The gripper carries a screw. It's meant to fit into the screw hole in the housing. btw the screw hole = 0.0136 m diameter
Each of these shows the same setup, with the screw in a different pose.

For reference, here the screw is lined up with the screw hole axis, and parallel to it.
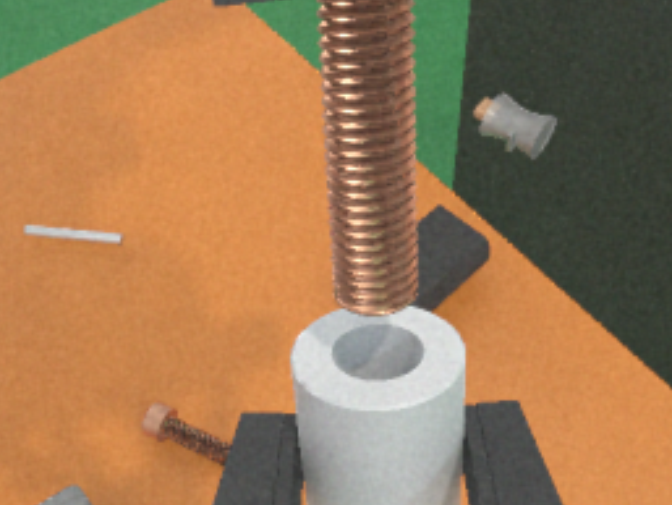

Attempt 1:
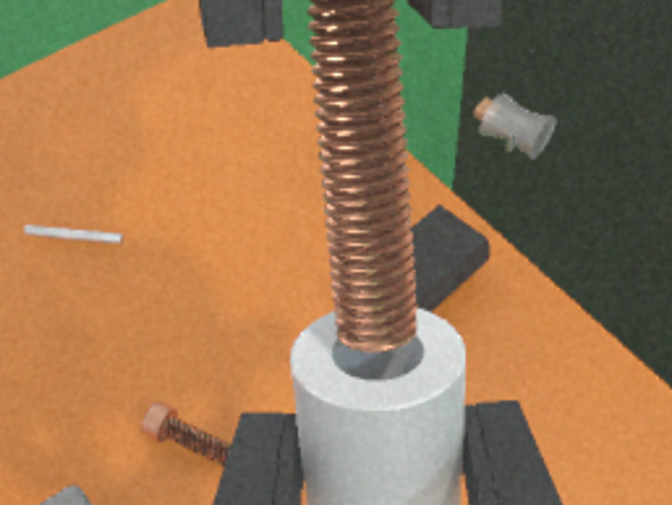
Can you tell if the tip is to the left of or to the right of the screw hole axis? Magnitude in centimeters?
0.00 cm
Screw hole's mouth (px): [377, 351]
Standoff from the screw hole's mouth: 0.36 cm

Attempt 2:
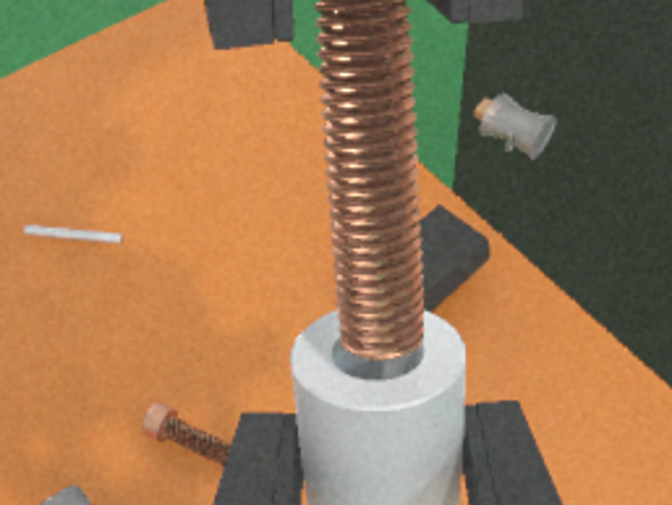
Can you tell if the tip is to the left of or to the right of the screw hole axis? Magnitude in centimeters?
0.07 cm right
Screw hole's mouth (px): [377, 351]
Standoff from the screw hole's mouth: 0.54 cm
